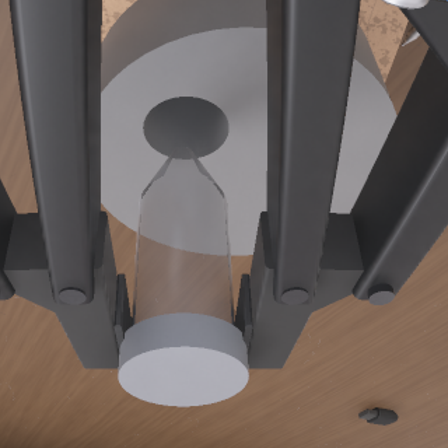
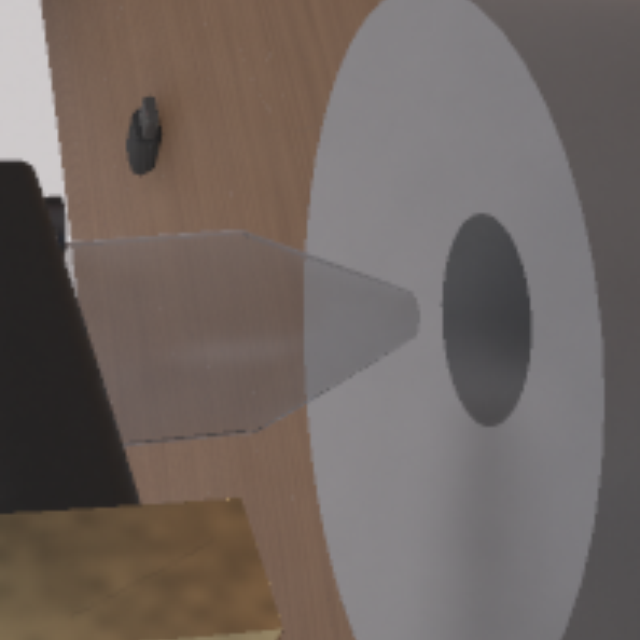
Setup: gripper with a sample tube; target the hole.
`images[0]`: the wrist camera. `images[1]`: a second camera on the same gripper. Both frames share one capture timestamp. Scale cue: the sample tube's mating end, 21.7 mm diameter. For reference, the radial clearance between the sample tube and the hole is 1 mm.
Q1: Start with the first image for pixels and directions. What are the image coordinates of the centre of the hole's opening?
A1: x=186, y=129

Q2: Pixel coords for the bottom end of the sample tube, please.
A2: x=182, y=154

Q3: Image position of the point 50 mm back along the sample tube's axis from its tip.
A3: x=183, y=309

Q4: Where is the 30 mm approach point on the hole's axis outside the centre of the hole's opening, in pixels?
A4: x=186, y=211

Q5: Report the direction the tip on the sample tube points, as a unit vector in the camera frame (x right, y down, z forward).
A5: [0.00, -0.85, 0.52]

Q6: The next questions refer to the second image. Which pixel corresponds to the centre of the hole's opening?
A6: x=483, y=320

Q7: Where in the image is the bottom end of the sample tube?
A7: x=409, y=314

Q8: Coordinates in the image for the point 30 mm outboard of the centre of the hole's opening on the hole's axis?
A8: x=230, y=336

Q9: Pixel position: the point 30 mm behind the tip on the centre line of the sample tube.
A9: x=149, y=340

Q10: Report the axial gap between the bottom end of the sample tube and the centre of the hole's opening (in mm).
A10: 9 mm

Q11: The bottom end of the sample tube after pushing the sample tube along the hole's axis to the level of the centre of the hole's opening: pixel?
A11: x=483, y=309

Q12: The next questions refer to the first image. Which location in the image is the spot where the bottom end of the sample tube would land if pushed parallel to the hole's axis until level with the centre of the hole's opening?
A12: x=182, y=131

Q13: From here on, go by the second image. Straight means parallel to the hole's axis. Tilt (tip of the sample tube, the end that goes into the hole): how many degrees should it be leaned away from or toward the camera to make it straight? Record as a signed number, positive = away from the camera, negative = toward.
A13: -3°

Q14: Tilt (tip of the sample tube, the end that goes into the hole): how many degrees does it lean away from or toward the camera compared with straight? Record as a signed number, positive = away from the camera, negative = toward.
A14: 3°
